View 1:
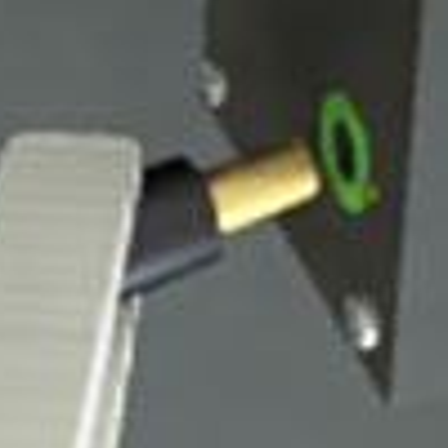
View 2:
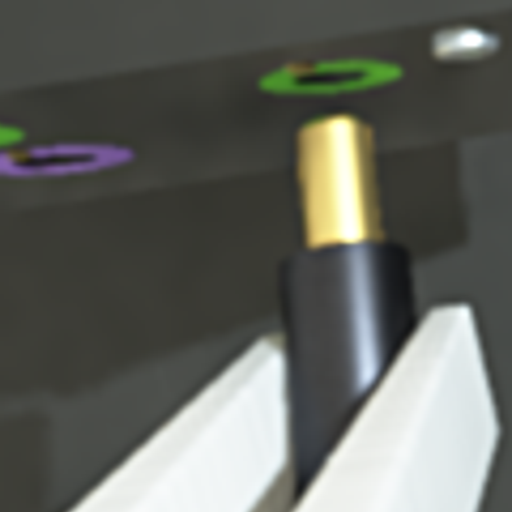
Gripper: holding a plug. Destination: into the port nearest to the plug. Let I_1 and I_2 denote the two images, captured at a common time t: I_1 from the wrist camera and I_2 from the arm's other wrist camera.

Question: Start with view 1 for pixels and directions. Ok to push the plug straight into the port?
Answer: Not yet. Swing the plug's tail end 10° toward the top of the picture and 6° to the far side, pivoting on its tip. Then push it straight in.
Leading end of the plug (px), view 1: (306, 163)
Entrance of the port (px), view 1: (344, 151)
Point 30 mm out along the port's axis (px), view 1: (4, 220)
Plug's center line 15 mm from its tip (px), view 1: (152, 225)
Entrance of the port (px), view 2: (331, 77)
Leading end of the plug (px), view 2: (333, 124)
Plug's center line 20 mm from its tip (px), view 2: (355, 378)
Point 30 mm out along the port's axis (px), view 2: (368, 468)
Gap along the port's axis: 3.8 mm
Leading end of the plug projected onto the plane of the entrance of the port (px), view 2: (328, 76)
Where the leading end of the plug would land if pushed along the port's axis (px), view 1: (347, 155)
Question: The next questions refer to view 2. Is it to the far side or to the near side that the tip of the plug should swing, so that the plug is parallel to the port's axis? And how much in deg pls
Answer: Near side, 11°
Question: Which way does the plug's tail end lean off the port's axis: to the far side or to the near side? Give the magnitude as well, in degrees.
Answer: Near side, 11°
